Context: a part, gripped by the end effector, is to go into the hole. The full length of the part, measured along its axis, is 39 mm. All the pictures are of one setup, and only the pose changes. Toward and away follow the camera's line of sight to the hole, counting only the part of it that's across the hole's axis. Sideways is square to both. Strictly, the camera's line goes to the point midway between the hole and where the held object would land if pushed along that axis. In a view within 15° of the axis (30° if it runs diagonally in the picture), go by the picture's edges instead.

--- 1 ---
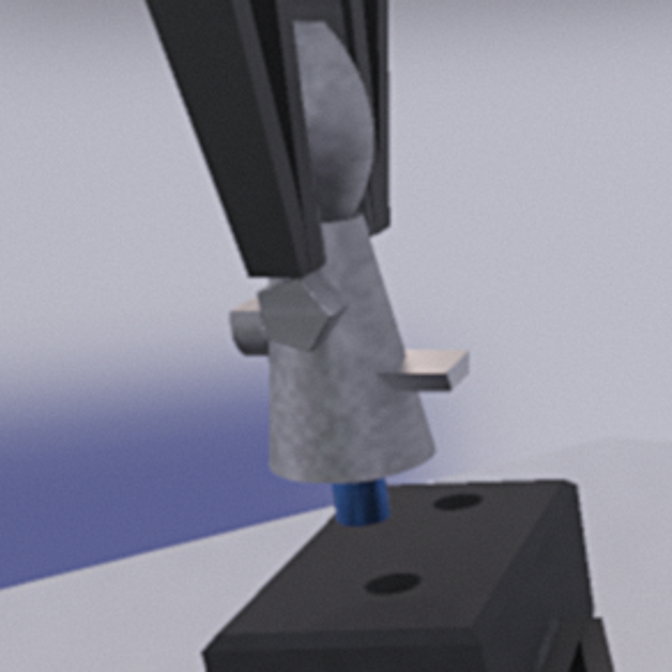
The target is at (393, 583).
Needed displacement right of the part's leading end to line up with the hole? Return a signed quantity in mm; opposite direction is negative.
1.3

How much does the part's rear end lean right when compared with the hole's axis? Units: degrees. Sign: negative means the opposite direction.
2

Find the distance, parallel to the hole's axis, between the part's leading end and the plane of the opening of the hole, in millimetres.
7.7 mm

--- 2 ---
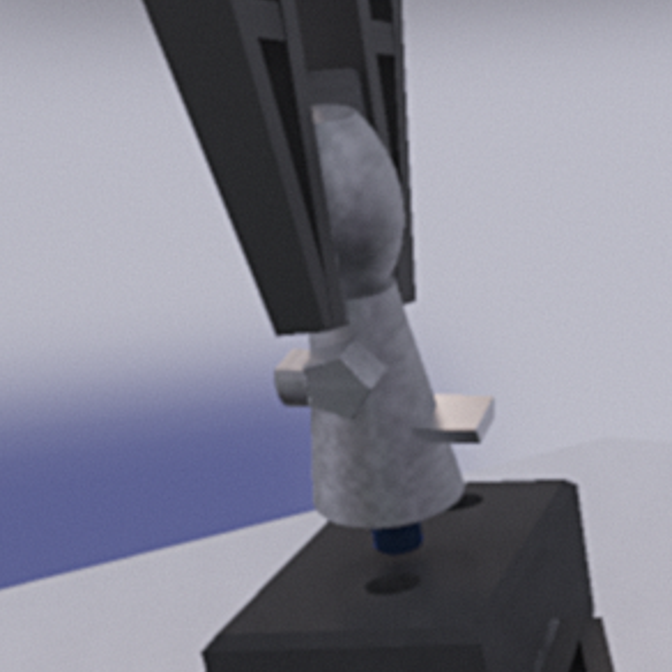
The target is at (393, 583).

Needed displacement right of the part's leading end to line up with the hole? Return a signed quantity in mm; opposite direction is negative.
-1.2

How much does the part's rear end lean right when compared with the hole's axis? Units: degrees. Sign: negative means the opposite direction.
0

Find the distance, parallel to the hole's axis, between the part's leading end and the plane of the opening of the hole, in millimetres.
1.3 mm

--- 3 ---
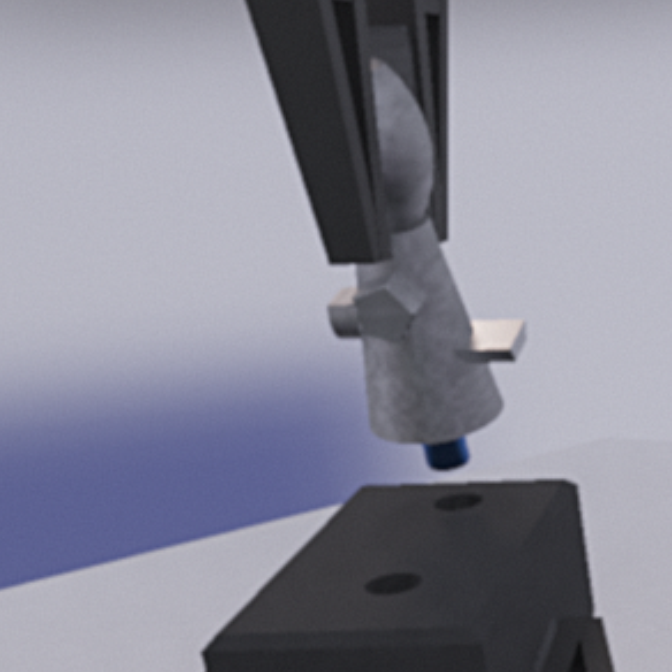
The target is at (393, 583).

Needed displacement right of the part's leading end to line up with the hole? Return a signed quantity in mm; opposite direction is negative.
-7.1

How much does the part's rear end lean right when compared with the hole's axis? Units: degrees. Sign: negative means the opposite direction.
-4

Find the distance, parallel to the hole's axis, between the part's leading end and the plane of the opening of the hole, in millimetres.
3.6 mm
